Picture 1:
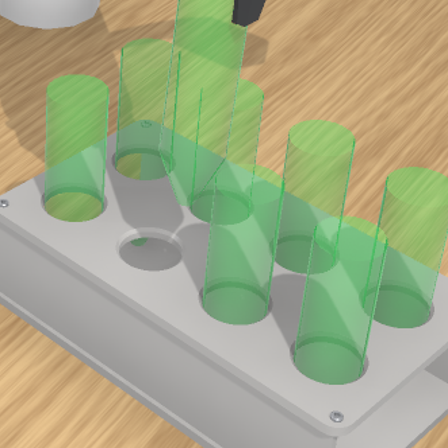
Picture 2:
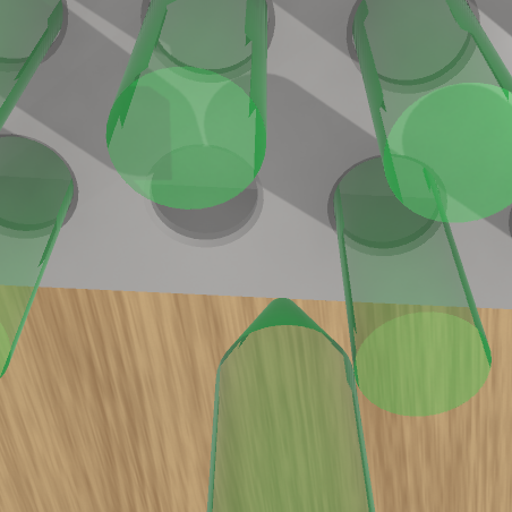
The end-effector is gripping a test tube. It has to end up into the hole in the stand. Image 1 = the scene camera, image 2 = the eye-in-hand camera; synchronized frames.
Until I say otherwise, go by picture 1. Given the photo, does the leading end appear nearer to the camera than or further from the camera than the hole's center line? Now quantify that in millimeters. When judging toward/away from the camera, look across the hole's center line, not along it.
14.9 mm nearer
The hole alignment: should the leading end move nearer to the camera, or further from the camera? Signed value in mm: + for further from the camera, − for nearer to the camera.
+14.9
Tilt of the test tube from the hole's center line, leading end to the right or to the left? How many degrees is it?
3 degrees left
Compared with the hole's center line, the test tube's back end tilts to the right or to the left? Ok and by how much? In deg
3 degrees right
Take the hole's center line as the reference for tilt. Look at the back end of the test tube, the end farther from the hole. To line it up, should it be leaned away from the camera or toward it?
Toward it
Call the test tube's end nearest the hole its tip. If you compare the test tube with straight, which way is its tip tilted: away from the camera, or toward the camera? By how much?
Toward the camera, 2 degrees
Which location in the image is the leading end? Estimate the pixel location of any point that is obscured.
(185, 201)
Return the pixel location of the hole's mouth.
(150, 248)
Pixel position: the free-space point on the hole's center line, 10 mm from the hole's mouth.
(152, 229)
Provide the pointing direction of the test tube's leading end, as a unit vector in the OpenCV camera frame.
[-0.06, 0.85, 0.53]
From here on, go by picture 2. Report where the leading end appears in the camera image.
(282, 310)
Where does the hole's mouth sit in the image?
(203, 197)
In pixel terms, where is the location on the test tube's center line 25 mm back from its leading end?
(285, 390)
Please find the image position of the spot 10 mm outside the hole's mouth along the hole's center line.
(200, 220)
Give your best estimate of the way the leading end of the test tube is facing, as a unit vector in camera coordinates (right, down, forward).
[-0.01, -0.45, 0.89]
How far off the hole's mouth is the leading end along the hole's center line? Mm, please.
36.3 mm
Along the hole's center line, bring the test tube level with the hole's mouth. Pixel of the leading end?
(280, 216)
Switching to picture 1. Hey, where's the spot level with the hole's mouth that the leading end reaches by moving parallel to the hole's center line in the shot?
(178, 274)
